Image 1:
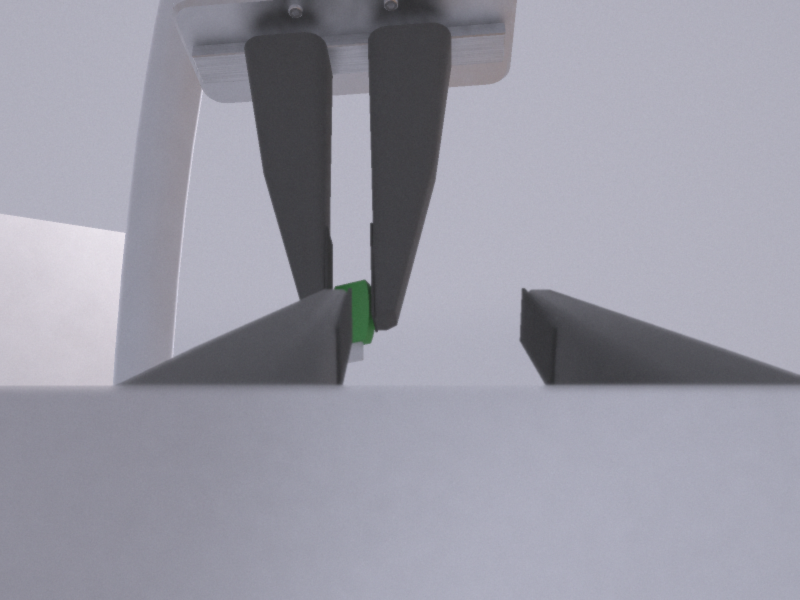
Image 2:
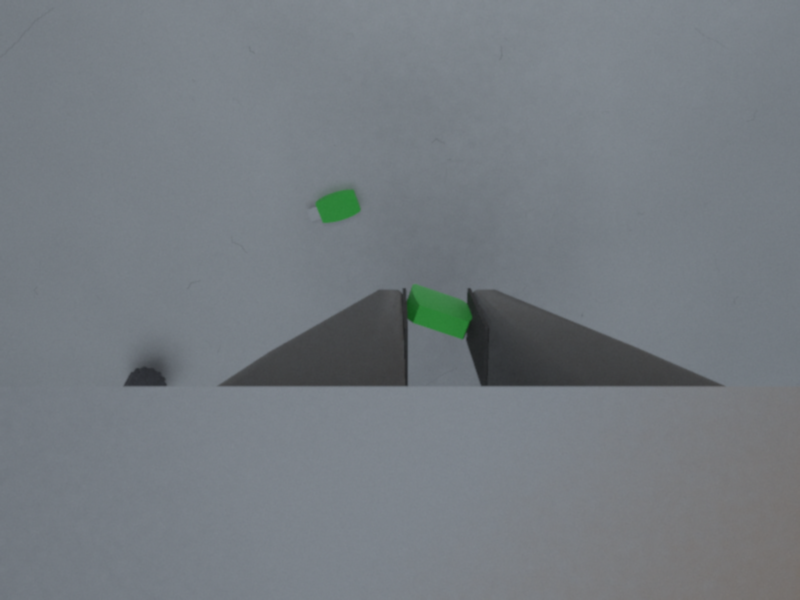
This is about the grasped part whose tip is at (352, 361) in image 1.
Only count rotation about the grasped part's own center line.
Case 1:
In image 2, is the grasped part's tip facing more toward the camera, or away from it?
Away

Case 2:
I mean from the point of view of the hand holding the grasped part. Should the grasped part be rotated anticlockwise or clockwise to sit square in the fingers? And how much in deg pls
19° anticlockwise

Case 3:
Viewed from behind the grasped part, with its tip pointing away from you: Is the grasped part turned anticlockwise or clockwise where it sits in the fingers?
Clockwise

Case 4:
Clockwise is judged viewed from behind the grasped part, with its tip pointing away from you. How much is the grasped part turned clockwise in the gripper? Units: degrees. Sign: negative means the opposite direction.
19
